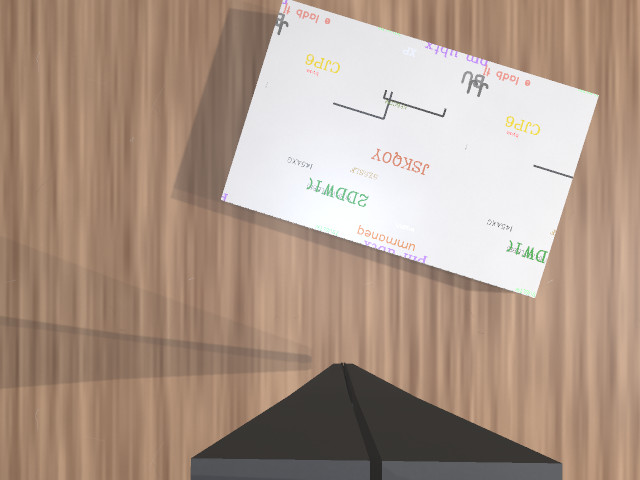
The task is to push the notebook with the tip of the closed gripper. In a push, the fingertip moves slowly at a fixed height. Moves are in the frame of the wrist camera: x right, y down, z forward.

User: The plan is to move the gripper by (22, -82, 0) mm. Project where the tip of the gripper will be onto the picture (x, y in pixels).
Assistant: (393, 187)

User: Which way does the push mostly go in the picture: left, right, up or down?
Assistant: up

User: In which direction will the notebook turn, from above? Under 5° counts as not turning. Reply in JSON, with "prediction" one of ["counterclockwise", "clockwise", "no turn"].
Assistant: {"prediction": "no turn"}

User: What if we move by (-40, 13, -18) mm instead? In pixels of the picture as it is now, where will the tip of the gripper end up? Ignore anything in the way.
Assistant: (243, 421)
